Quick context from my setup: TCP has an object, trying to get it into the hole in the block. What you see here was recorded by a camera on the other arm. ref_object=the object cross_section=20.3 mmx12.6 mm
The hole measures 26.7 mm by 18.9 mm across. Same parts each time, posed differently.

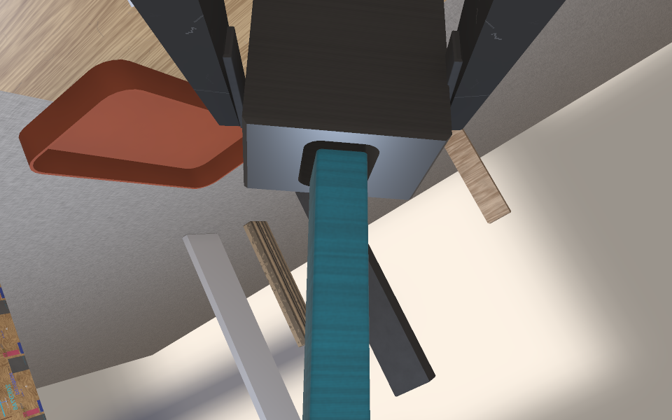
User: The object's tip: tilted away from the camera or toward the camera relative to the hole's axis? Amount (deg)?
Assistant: 0 degrees
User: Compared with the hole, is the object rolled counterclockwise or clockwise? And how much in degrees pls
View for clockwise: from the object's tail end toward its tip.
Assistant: 0 degrees
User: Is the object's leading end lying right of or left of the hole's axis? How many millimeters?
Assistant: right, 0.1 mm
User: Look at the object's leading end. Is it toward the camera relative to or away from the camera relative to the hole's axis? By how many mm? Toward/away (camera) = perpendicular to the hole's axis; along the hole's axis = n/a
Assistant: toward, 0.9 mm
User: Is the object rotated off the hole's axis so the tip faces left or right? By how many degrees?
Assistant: left, 1 degree
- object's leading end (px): [337, 168]
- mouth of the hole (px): [336, 167]
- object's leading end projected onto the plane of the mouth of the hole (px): [337, 165]

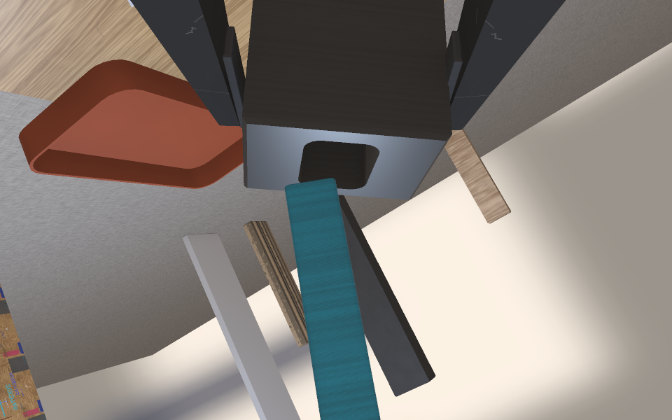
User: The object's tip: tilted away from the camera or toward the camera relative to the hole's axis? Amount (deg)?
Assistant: toward, 2 degrees
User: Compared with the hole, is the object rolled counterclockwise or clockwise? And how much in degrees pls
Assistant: counterclockwise, 8 degrees
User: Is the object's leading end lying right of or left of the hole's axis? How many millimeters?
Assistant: left, 6.4 mm
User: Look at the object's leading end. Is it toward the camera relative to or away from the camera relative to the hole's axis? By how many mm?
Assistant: away, 1.6 mm
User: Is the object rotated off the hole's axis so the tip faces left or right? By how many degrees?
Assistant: left, 11 degrees
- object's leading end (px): [311, 196]
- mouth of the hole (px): [336, 167]
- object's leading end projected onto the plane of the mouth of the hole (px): [312, 169]

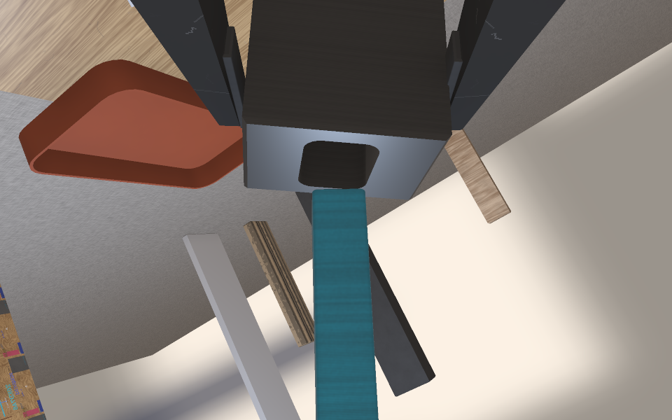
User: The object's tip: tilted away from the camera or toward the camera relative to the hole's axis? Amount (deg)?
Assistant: 0 degrees
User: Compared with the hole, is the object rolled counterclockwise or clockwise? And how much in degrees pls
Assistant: counterclockwise, 5 degrees
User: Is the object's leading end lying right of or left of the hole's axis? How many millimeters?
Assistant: right, 0.3 mm
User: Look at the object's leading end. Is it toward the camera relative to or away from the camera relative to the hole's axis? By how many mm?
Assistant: toward, 1.9 mm
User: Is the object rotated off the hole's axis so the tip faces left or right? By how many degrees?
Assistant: left, 3 degrees
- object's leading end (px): [337, 205]
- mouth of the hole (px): [336, 167]
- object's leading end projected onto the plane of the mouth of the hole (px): [337, 163]

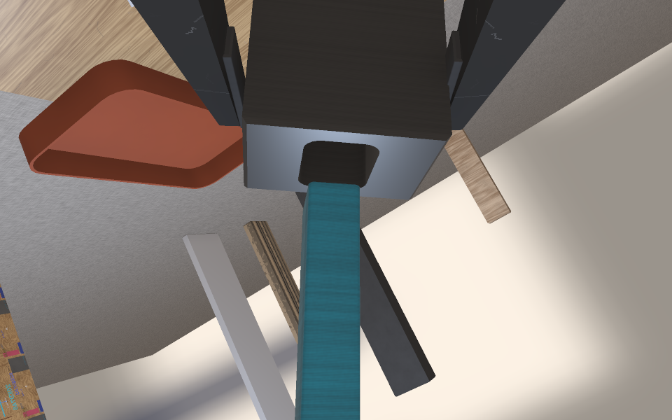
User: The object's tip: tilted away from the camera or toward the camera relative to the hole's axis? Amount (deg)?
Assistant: 0 degrees
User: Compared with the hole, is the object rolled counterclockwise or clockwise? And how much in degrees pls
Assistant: 0 degrees
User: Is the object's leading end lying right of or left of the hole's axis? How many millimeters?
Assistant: left, 1.6 mm
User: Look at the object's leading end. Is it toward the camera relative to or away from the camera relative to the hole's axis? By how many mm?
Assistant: away, 1.4 mm
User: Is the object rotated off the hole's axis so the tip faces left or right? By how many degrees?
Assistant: 0 degrees
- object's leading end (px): [329, 199]
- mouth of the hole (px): [336, 167]
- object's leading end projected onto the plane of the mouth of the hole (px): [330, 169]

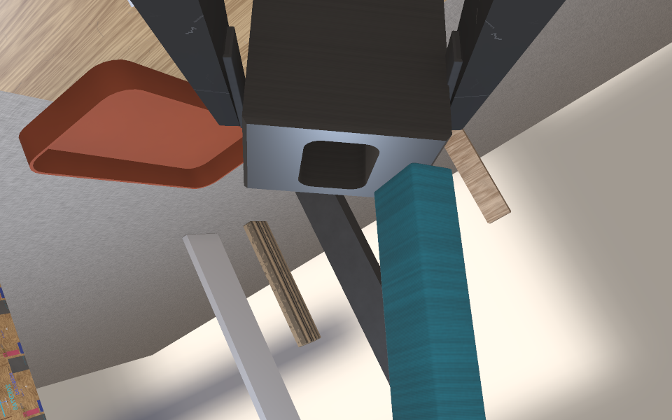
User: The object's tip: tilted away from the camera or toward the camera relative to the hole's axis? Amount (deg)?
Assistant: toward, 1 degree
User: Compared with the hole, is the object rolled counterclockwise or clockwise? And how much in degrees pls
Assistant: clockwise, 17 degrees
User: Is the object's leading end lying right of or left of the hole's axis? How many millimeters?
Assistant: right, 19.5 mm
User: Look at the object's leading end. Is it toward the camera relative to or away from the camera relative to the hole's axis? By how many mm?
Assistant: away, 3.7 mm
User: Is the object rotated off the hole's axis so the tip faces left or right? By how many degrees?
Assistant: left, 4 degrees
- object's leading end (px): [411, 181]
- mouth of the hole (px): [336, 167]
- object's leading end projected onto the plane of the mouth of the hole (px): [411, 172]

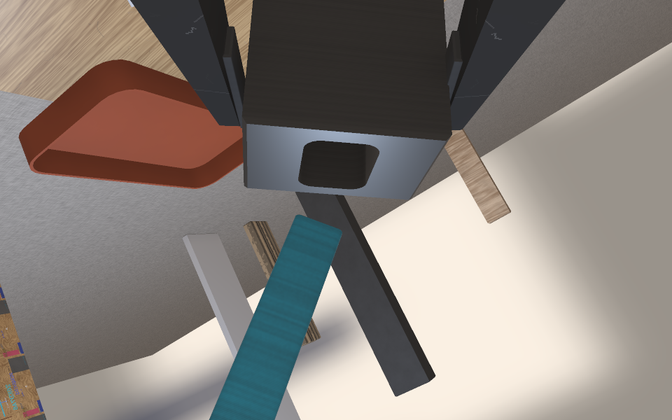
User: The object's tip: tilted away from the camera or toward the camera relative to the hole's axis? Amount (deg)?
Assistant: away, 11 degrees
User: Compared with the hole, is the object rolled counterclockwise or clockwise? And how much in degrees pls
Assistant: clockwise, 1 degree
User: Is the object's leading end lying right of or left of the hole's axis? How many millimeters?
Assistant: left, 5.3 mm
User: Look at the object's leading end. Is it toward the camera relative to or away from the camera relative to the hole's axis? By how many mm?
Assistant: away, 8.8 mm
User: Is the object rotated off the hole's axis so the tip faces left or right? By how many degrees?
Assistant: right, 17 degrees
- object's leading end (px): [314, 240]
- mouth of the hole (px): [336, 167]
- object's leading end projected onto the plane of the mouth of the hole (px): [316, 180]

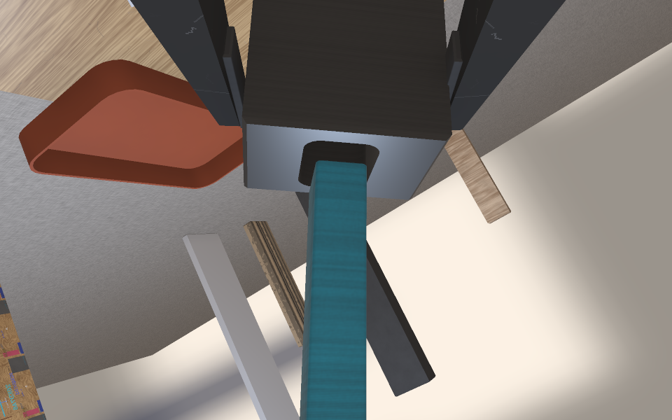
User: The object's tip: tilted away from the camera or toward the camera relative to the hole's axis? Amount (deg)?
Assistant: 0 degrees
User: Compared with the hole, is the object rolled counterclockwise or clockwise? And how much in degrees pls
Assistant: 0 degrees
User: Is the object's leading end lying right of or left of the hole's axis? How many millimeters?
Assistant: 0.0 mm
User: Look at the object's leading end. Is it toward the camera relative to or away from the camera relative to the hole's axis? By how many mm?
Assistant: 0.0 mm
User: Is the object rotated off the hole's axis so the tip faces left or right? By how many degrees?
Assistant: 0 degrees
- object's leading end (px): [336, 179]
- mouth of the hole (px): [336, 167]
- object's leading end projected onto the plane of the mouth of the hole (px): [336, 167]
